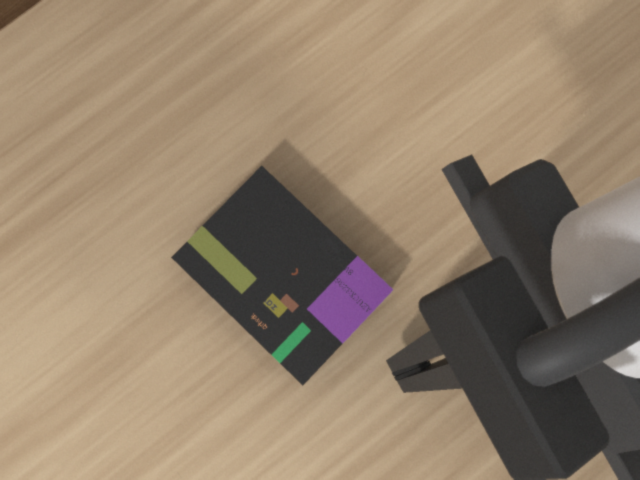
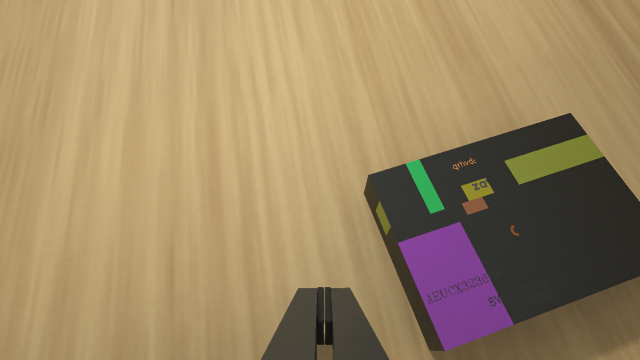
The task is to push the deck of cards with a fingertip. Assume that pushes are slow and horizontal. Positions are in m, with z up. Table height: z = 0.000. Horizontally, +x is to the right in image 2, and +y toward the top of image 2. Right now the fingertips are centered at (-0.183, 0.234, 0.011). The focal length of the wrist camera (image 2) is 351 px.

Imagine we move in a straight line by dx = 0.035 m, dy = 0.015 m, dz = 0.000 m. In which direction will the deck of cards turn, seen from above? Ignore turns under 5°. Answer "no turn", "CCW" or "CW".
no turn
